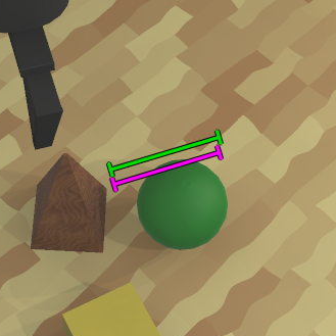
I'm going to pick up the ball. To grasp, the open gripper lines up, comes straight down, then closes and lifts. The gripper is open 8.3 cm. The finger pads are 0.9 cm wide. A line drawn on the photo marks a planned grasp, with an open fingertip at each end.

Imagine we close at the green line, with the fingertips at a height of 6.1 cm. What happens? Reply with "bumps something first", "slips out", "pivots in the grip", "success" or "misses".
misses
